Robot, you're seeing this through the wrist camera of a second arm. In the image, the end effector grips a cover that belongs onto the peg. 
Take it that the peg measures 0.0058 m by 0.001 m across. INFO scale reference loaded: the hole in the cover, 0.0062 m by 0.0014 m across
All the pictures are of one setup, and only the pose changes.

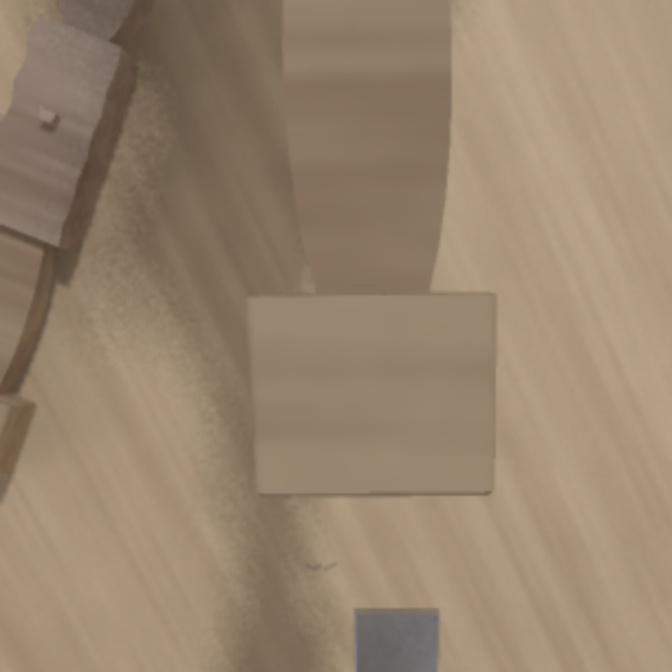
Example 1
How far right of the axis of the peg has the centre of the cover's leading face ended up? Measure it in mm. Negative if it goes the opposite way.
-1.2
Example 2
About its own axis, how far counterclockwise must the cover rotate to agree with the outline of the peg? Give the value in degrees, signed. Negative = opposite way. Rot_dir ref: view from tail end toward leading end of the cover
1
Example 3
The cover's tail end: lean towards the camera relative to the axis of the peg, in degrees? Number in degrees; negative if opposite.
-7
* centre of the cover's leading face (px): (377, 479)
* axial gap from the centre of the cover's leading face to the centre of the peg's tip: 9.0 mm

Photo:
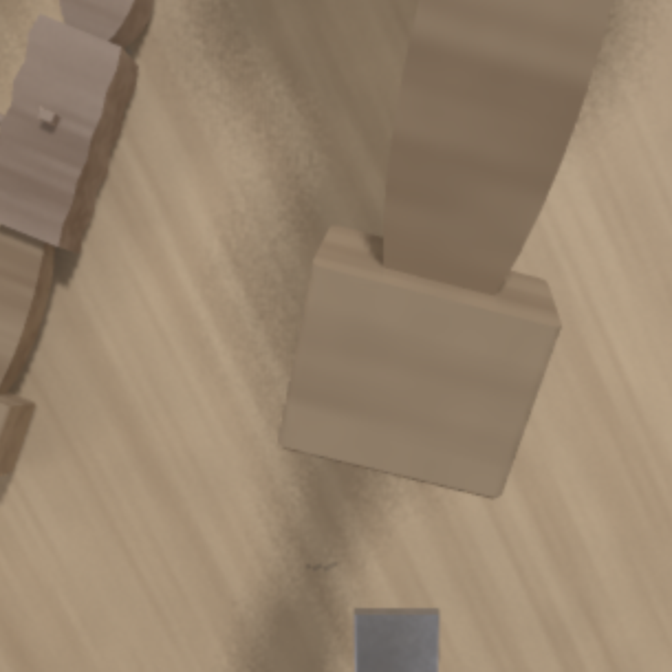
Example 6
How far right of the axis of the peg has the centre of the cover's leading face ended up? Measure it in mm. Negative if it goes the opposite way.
-0.2
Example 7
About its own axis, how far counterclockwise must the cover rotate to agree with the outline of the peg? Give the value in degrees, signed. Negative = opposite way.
2
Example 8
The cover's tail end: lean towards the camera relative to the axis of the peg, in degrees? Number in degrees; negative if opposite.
10
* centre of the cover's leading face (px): (393, 442)
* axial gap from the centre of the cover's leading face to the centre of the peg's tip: 10.9 mm

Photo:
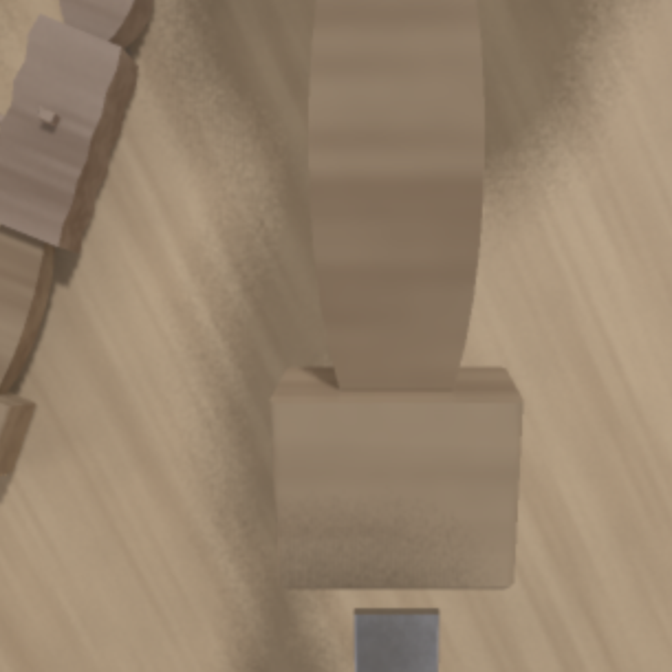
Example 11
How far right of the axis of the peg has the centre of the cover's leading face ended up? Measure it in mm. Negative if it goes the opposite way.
0.0
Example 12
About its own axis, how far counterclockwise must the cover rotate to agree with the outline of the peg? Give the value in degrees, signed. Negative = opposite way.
0
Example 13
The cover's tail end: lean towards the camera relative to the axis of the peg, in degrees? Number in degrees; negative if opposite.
0
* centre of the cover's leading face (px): (396, 558)
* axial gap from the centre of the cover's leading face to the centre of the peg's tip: 3.9 mm

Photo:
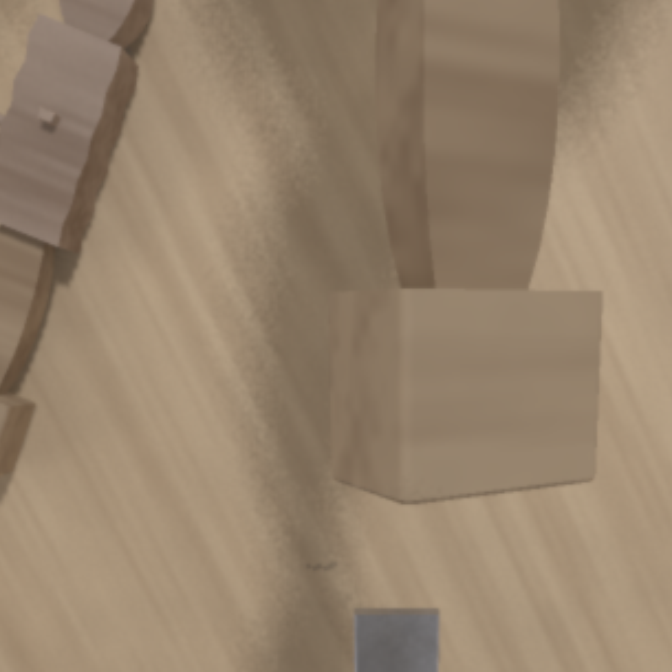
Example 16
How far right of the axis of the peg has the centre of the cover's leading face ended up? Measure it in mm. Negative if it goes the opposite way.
4.2
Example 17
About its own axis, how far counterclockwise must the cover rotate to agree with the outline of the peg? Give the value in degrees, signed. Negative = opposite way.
-30
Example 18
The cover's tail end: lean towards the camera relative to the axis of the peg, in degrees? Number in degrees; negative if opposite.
-9
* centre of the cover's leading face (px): (462, 480)
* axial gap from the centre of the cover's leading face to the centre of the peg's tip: 9.3 mm

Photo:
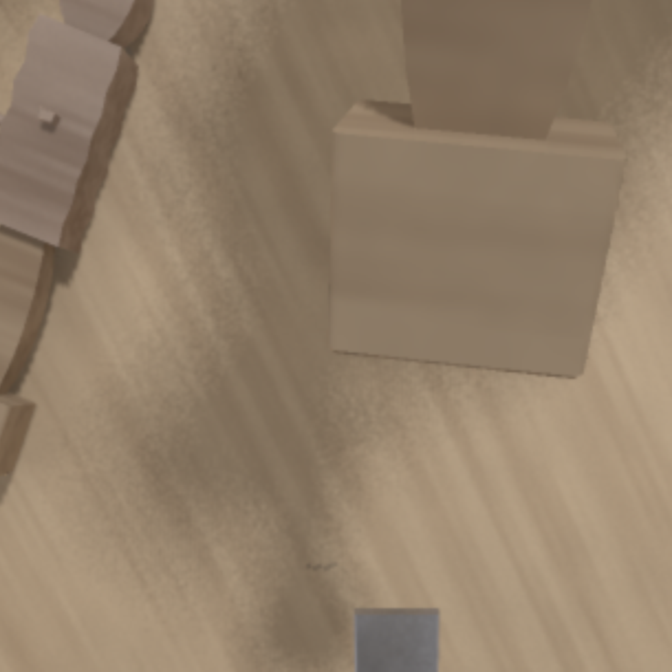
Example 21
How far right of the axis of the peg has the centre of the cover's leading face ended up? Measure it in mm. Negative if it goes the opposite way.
3.7
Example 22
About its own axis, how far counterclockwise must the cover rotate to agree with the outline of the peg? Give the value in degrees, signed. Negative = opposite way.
6
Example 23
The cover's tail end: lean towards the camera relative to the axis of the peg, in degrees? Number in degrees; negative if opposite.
13
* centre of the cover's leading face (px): (457, 334)
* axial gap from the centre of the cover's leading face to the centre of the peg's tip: 18.6 mm

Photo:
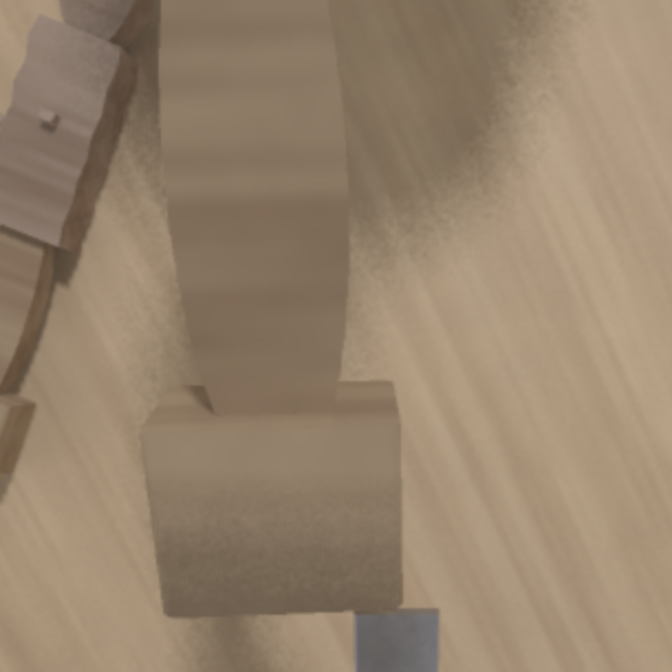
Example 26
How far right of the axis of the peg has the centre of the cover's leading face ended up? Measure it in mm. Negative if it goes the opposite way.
-7.1
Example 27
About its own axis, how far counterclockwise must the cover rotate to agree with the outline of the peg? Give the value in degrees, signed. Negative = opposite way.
-3
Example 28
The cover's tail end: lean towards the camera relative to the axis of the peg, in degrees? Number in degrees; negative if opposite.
2
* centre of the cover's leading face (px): (288, 578)
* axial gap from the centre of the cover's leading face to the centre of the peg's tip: 3.0 mm
